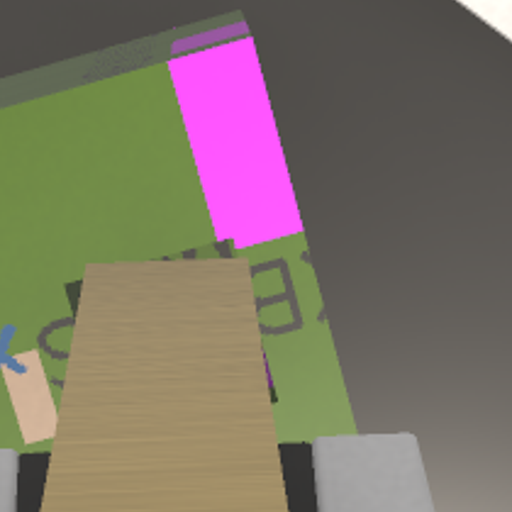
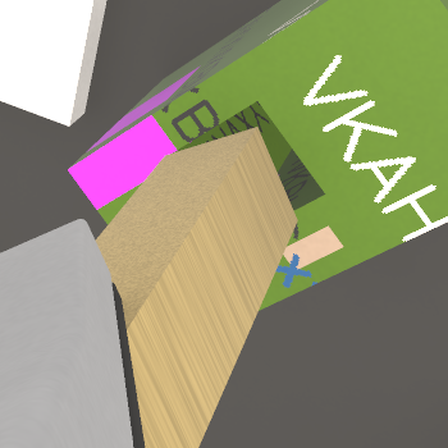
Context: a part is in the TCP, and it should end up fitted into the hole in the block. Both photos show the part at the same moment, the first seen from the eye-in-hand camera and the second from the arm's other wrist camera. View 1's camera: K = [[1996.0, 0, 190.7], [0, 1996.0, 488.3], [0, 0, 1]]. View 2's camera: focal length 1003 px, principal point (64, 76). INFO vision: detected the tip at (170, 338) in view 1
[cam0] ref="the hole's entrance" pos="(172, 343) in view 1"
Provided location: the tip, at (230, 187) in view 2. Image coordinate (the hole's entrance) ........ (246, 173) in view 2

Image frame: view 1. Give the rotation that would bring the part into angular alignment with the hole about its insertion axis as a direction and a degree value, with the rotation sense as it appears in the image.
anticlockwise 14 deg

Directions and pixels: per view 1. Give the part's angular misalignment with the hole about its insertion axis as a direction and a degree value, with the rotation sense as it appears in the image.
clockwise 14 deg

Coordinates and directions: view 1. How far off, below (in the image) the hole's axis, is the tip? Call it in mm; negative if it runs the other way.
-1

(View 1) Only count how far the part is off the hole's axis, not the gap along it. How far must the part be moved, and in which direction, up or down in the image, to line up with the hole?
1 mm down

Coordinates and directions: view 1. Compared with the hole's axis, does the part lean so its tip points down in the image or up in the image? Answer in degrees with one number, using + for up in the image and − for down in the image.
3

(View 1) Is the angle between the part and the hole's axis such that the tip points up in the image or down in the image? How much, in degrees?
Up, 3°

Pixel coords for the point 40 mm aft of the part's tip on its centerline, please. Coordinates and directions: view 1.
(169, 500)

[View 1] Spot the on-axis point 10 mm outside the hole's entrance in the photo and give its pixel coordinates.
(170, 370)

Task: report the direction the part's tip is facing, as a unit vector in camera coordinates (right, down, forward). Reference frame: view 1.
[-0.01, -0.33, 0.94]

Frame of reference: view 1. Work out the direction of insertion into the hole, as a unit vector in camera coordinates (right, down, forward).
[0.00, -0.29, 0.96]

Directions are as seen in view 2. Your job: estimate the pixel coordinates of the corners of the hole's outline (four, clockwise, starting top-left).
(171, 153), (257, 100), (325, 194), (235, 241)

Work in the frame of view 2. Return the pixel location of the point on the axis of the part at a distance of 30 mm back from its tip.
(159, 302)

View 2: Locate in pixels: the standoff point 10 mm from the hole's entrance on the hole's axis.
(224, 206)

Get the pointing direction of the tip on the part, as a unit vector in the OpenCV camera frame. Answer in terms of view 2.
[0.39, -0.30, 0.87]

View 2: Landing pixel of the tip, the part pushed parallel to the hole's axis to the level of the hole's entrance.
(238, 176)

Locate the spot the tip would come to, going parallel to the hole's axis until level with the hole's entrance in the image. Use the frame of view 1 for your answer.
(170, 329)

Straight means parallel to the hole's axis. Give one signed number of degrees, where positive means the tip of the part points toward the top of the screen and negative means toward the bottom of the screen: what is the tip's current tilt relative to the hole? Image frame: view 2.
-2

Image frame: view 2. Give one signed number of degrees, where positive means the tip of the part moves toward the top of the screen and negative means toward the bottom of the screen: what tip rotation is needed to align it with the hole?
2
